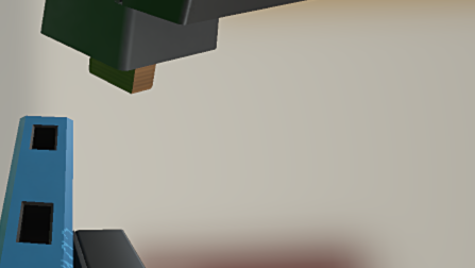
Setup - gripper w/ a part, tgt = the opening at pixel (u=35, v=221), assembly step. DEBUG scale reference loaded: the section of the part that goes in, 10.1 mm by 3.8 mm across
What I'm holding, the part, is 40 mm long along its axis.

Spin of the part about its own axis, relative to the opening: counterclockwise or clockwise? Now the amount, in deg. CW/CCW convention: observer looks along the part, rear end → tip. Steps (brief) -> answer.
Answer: Across its tip, its midline runs from (109, 83) to (128, 78)
Matched to the opening, that would run from (106, 80) to (131, 81)
So it's rolled about 36° counterclockwise
=> Counterclockwise, 36 degrees
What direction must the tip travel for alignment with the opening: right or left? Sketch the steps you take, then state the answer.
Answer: Tip at (118, 80), opening at (35, 221)
Gap along the axis ≈ 27.2 mm
Pushed straight in, it lands at (101, 224)
Its miss has a component of 65.9 px right
Scale that way ≈ 5.64 px/mm
Offset = 65.9 / 5.64 = 11.7 mm
=> Left
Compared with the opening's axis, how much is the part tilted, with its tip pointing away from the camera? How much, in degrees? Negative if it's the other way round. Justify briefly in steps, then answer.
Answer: Tip at (118, 80)
10 mm back along its center line: (127, 13)
If it were straight, that would be at (127, 13)
The difference has a component of 0.0 px toward the camera
At about 1.97 px/mm, that's 0.0 / 1.97 = 0.0 mm
Its rear end leans asin(0.0 / 10) = 0° that way
=> 0
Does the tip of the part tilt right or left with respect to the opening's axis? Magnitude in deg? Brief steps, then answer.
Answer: Tip at (118, 80)
10 mm back along its center line: (127, 13)
If it were straight, that would be at (127, 13)
The difference has a component of 0.0 px left
At about 7.33 px/mm, that's 0.0 / 7.33 = 0.0 mm
Its rear end leans asin(0.0 / 10) = 0° that way
=> 0 degrees
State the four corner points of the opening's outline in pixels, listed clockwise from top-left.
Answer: (23, 202), (51, 204), (48, 242), (18, 240)
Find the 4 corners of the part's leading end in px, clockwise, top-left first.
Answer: (89, 73), (108, 68), (150, 89), (131, 94)
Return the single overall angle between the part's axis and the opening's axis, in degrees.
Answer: 0 degrees
